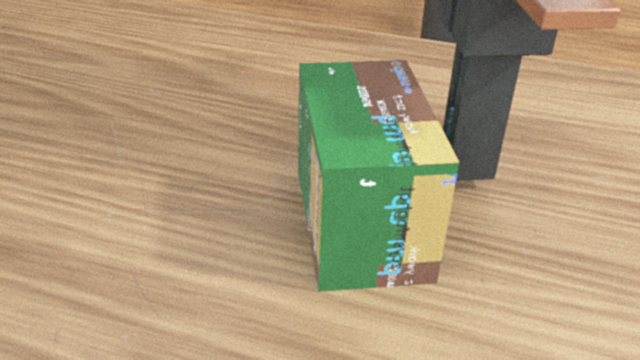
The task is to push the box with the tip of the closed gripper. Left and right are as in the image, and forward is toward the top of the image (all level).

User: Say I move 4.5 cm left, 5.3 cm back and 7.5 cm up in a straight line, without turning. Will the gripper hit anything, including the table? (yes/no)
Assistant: yes
